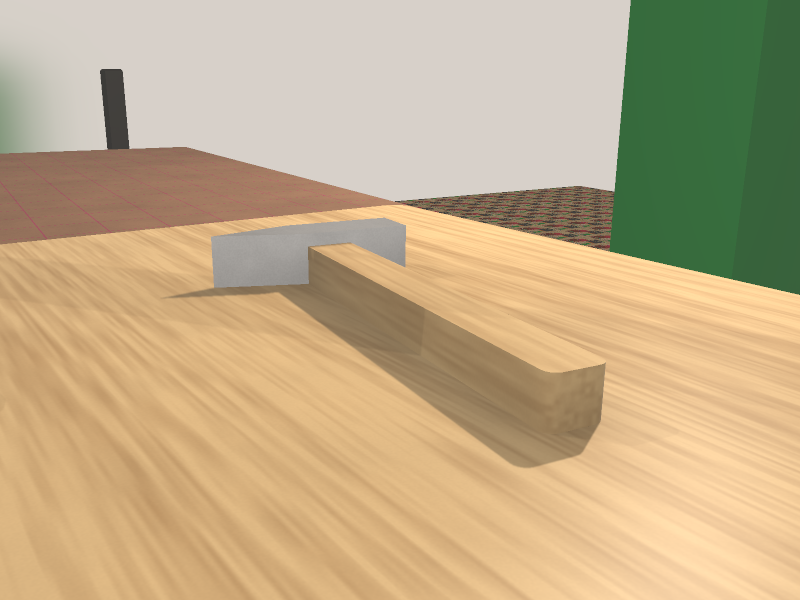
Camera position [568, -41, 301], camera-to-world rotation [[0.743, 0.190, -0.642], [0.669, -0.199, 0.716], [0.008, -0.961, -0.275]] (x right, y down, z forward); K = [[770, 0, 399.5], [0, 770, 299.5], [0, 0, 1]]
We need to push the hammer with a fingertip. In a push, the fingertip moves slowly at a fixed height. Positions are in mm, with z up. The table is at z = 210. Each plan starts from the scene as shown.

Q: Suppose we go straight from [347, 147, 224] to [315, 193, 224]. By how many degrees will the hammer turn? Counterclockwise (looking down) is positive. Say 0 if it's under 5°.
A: 20

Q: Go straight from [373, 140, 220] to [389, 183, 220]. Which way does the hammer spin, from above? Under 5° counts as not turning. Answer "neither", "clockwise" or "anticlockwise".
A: anticlockwise

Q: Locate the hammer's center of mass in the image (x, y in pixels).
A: [334, 256]

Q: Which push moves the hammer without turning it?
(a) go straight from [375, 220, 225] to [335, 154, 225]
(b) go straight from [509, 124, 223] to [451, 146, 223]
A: (b)
